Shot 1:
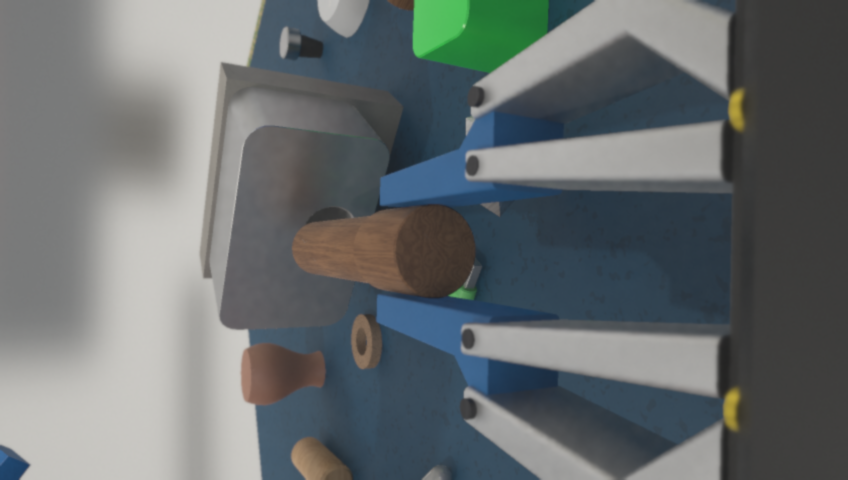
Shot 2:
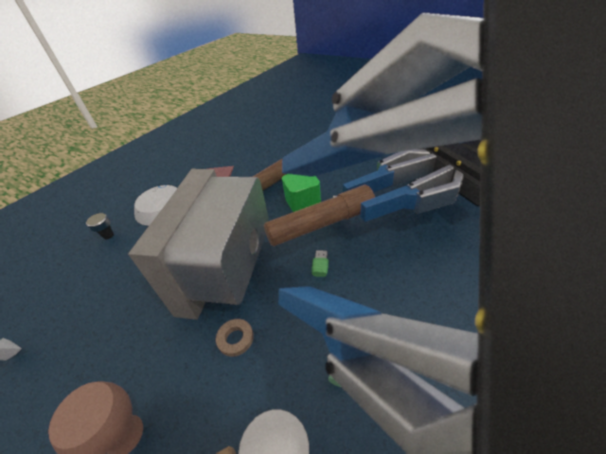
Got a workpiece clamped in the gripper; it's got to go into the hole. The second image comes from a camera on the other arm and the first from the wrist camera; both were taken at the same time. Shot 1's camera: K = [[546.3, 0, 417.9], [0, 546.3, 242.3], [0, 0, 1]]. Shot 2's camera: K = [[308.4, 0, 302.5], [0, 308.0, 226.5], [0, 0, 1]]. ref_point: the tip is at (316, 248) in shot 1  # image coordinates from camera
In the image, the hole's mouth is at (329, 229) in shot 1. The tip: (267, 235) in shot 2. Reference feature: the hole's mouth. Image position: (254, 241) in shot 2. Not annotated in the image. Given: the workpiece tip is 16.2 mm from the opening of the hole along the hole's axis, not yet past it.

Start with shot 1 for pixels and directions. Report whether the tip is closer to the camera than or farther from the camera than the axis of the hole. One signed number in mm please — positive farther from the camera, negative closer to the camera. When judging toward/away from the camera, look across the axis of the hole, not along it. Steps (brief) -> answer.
Shot 1: tip at (316, 248), hole at (329, 229)
Shot 2: tip at (267, 235), hole at (254, 241)
Let g be the gap along the axis, d the offset away from shot 1's camera, and s the offset to the right in shot 1
s ≈ -9.6 mm
In shot 1 it looks 5.3 mm out along the axis: 0.59 g + 0.81 d + 0.02 s = 5.3
In shot 2 it looks 12.5 mm out along the axis: 0.94 g - 0.06 d + 0.32 s = 12.5
Solving: g = 16.2 mm, d = -5.1 mm
Answer: -5.1
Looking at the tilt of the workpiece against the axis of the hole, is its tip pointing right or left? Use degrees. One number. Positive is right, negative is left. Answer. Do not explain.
-17
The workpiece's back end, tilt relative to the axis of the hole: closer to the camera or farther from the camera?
Closer
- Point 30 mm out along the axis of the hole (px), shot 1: (346, 263)
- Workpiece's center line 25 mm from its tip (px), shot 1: (334, 248)
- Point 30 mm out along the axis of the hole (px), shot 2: (283, 243)
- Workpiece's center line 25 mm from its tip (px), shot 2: (291, 226)
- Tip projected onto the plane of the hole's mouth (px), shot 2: (251, 234)
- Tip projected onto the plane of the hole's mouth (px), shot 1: (308, 229)
